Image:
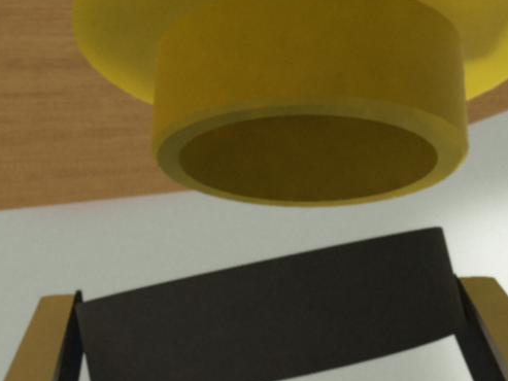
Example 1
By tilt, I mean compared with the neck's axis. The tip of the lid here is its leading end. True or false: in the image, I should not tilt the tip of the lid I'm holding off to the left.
True
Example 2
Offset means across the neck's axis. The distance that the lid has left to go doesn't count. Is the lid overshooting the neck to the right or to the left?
left
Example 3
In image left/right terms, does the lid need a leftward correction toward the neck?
No
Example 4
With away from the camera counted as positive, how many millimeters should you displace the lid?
6.2 mm
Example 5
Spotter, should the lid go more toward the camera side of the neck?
No
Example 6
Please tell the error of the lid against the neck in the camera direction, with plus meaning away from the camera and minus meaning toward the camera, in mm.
-6.2 mm
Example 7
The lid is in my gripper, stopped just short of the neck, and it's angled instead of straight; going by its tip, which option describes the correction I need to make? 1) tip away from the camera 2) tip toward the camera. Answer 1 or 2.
1
